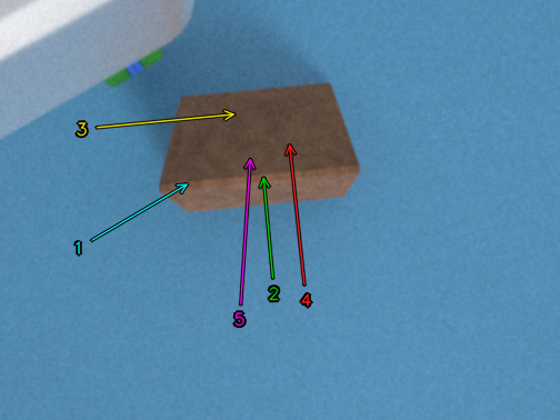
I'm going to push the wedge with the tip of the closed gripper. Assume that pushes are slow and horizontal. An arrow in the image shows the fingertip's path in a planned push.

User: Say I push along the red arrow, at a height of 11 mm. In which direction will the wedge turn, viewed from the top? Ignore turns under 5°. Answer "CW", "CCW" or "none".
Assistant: CCW
